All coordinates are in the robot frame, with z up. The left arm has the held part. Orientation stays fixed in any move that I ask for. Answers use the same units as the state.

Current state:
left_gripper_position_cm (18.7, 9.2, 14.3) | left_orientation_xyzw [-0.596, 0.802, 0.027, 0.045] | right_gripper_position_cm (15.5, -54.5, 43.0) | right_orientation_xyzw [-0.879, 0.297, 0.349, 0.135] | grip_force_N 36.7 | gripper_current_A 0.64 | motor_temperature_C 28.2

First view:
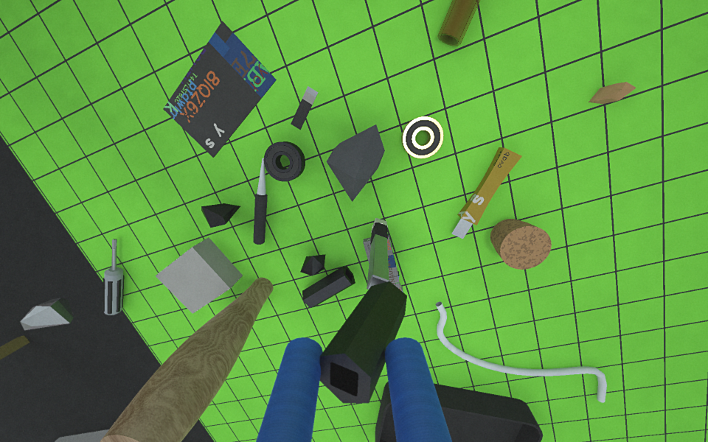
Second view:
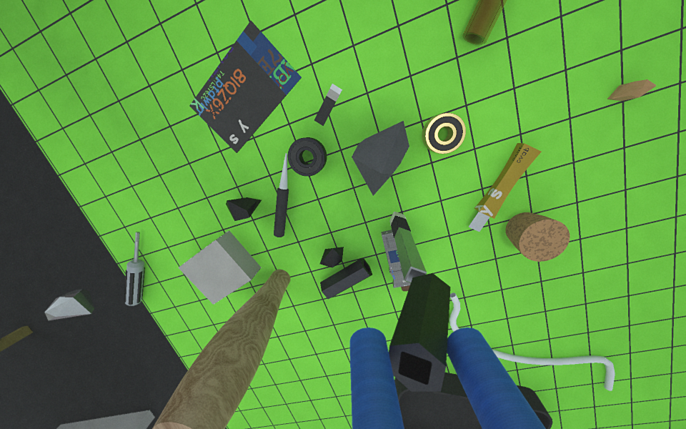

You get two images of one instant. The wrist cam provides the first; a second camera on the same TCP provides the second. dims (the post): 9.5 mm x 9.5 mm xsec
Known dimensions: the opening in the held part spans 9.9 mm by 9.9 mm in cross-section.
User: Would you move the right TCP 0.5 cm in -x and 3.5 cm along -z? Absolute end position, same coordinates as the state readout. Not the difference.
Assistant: (15.0, -54.5, 39.5)
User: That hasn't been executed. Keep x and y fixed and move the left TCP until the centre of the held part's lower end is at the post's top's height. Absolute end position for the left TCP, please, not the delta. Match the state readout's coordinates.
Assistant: (18.7, 9.2, 13.3)
